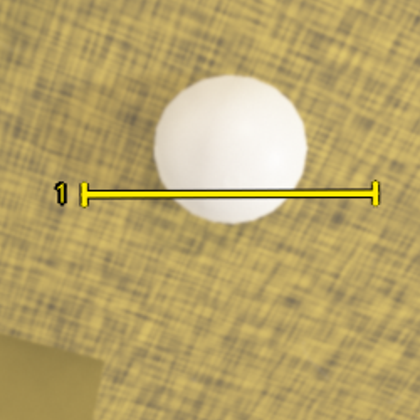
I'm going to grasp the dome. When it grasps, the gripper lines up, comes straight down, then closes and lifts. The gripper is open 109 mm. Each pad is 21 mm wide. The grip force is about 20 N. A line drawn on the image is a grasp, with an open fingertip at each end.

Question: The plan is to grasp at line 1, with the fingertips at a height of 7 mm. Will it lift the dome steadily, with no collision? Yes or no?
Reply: Yes
